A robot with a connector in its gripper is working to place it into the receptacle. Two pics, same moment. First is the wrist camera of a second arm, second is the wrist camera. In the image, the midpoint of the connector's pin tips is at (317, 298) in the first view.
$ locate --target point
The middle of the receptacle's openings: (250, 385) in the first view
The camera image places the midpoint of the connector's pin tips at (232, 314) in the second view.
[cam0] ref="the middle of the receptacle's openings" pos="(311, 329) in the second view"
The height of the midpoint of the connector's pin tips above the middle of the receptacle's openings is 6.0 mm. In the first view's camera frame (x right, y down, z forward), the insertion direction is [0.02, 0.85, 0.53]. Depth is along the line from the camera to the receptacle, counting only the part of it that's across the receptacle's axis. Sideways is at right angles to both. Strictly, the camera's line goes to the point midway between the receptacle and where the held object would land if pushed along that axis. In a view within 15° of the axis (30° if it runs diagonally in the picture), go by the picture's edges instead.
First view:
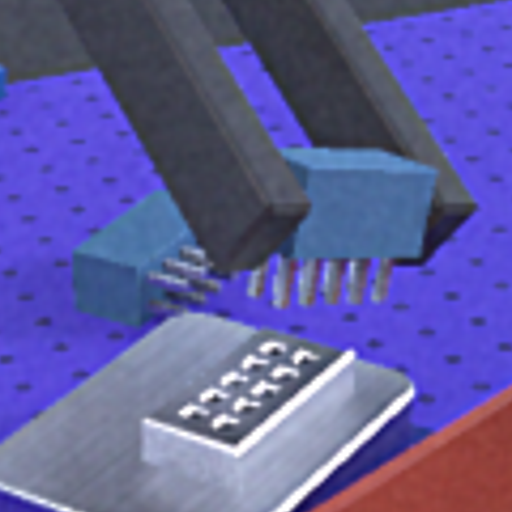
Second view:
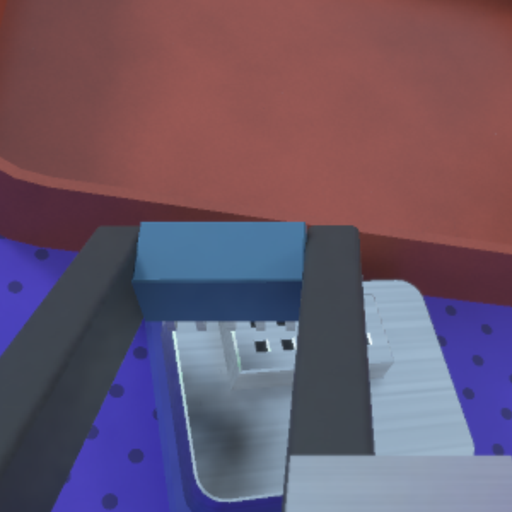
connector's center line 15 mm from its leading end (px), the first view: (338, 195)
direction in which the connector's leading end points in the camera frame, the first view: [-0.18, 0.94, 0.28]
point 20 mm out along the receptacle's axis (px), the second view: (346, 270)
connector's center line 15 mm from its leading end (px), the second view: (223, 268)
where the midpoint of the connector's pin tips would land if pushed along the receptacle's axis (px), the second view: (224, 331)
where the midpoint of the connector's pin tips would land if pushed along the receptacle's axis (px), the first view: (317, 335)
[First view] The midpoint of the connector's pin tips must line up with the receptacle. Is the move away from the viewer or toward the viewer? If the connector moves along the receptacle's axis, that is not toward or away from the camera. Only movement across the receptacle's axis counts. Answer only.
toward
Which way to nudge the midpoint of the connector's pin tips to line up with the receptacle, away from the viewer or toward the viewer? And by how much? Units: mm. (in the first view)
14 mm toward
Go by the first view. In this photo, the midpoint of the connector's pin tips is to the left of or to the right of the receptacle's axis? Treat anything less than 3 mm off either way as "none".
right
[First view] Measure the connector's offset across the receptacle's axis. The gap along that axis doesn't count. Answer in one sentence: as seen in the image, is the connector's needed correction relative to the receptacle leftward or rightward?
Its needed correction is leftward.
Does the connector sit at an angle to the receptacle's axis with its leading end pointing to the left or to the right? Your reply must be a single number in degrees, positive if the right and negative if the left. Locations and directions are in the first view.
-11
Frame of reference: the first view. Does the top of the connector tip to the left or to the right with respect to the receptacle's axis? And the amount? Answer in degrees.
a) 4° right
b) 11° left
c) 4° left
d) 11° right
d
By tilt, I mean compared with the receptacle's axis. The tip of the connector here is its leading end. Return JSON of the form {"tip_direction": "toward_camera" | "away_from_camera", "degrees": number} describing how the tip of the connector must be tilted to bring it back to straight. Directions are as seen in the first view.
{"tip_direction": "away_from_camera", "degrees": 16}
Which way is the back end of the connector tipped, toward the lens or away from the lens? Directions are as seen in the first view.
Away from the lens
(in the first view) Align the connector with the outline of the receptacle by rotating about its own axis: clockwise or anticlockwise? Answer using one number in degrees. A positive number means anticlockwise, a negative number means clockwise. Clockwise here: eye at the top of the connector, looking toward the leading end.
14
